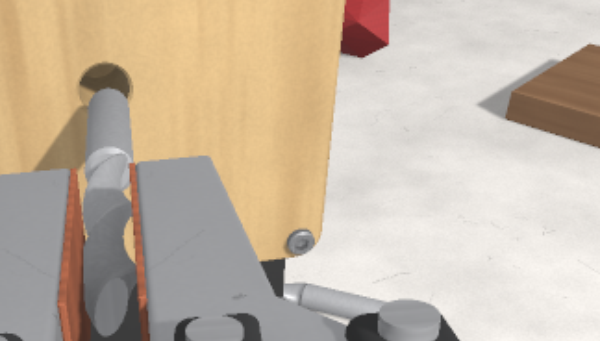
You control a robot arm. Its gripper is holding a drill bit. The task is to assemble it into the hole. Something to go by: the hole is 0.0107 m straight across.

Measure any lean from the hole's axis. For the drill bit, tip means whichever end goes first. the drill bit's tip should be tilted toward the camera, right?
yes

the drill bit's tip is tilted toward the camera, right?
no

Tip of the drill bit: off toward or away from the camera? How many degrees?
Away, 9°

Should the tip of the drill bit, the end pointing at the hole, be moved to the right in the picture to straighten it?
No

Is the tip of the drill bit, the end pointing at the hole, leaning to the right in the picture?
Yes
